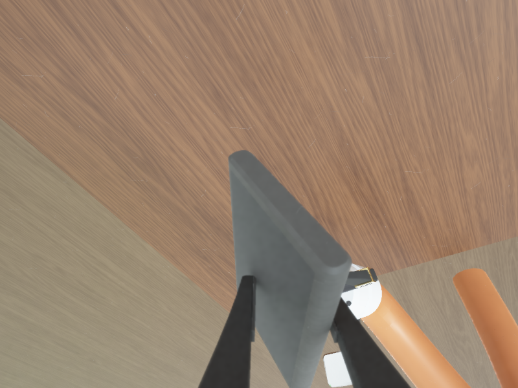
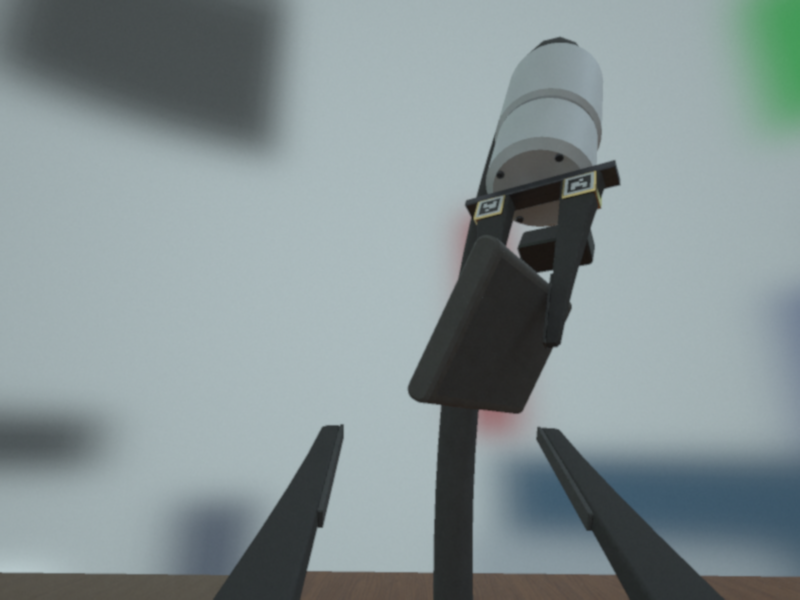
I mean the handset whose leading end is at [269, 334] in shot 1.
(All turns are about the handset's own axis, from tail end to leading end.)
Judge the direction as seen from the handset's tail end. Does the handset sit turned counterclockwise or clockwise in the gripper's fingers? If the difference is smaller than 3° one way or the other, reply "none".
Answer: counterclockwise
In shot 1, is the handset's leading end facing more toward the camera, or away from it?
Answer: away
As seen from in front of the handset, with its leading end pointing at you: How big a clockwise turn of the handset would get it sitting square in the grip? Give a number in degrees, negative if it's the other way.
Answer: -30
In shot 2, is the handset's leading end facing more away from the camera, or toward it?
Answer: toward
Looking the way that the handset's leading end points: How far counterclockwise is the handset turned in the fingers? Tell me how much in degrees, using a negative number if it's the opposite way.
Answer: +30
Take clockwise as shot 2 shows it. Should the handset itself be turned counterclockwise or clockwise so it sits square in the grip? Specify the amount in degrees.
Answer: 30° counterclockwise
